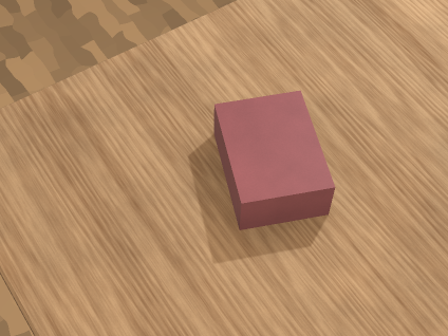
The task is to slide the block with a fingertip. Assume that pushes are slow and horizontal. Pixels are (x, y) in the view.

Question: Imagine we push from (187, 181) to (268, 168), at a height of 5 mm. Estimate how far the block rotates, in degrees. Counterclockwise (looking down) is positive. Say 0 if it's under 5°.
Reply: 0
